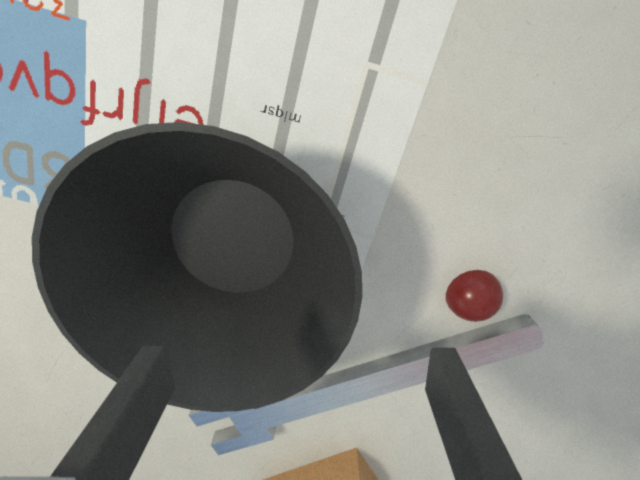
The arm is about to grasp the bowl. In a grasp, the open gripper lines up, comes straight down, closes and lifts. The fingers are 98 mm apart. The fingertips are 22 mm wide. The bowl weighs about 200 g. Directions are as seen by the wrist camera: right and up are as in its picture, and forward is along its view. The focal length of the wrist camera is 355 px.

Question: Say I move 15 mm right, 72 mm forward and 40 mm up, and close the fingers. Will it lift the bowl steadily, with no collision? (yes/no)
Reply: no

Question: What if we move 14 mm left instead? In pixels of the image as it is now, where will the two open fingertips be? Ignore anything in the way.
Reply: (136, 366) and (389, 367)

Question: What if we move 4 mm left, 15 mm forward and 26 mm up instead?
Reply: (178, 293) and (406, 293)

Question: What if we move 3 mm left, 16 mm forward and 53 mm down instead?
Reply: (179, 477) and (407, 479)

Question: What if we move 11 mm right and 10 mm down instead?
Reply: (201, 391) and (456, 392)

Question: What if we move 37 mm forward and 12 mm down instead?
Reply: (204, 363) and (403, 364)

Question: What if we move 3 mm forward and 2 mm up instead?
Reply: (174, 359) and (423, 360)

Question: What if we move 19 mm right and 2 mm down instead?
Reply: (221, 371) and (476, 372)
